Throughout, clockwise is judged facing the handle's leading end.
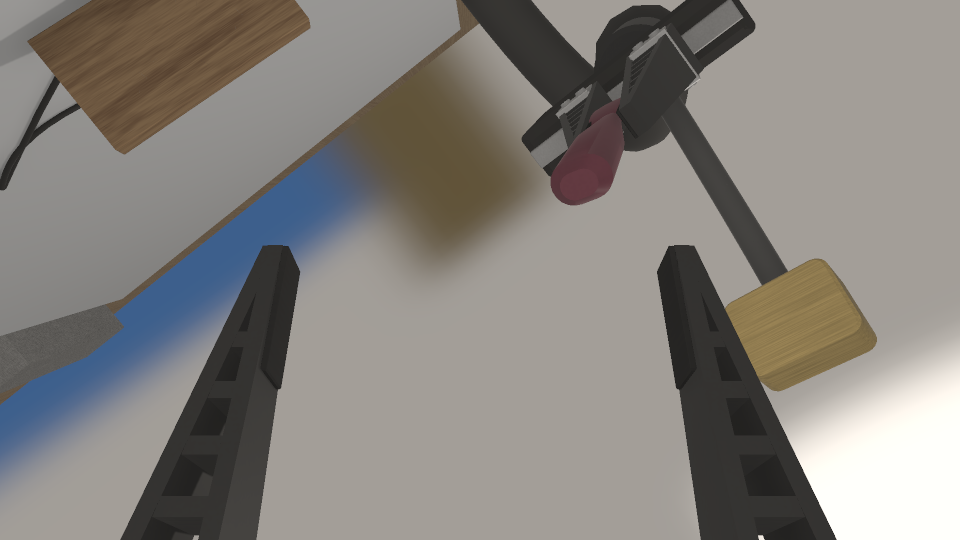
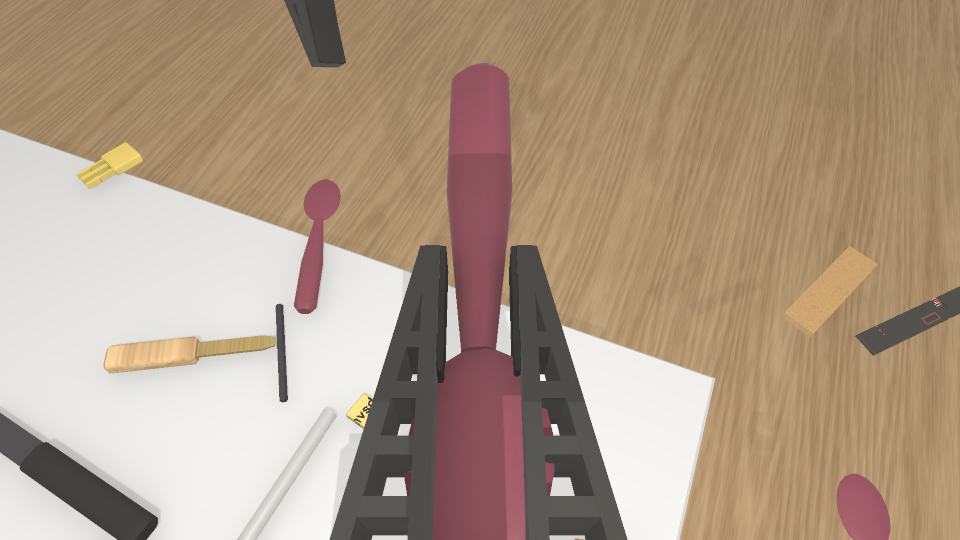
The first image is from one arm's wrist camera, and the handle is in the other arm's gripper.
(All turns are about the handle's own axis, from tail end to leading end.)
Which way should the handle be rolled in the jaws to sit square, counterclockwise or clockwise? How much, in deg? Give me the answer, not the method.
counterclockwise, 14°
